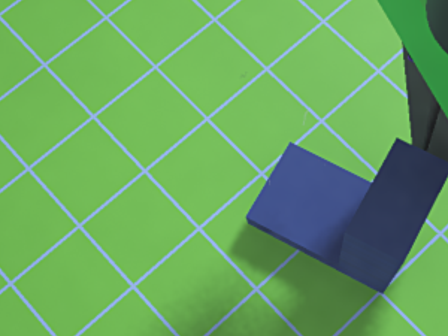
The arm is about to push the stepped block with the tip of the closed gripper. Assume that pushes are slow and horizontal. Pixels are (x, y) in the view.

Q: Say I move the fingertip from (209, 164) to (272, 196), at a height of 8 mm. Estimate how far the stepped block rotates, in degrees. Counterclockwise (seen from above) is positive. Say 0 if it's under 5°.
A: 0
